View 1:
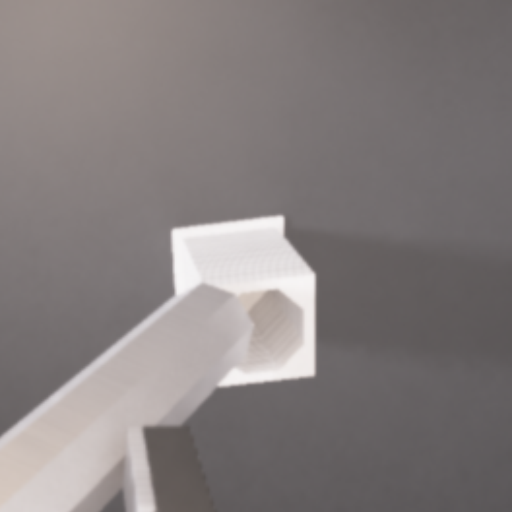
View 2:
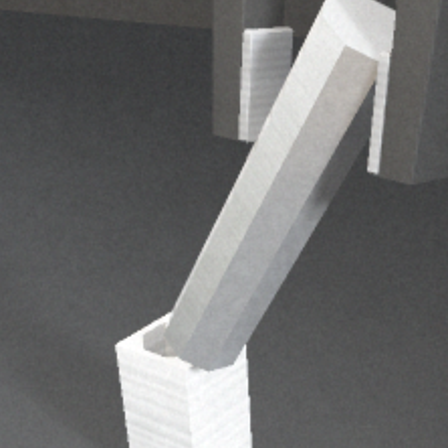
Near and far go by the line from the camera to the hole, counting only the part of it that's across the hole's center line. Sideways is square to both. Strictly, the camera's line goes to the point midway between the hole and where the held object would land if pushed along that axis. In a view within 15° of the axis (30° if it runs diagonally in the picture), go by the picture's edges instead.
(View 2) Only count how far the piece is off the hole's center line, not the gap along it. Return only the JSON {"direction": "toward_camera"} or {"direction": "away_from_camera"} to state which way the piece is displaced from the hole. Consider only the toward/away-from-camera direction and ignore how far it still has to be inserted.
{"direction": "toward_camera"}

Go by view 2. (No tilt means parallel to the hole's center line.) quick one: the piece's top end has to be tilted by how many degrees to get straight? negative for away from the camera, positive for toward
-22.4°

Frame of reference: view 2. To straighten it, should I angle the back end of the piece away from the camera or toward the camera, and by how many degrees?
Away from the camera, 22.4 degrees

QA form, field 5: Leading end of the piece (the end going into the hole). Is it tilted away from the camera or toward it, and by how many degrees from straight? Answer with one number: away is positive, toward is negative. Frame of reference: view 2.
22.4°

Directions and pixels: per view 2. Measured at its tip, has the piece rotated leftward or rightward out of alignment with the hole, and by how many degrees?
Leftward, 22.8°

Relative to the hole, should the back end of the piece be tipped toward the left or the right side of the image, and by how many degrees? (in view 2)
Toward the left side, 22.8 degrees

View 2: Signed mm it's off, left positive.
-5.0 mm

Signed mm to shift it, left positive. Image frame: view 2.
5.0 mm
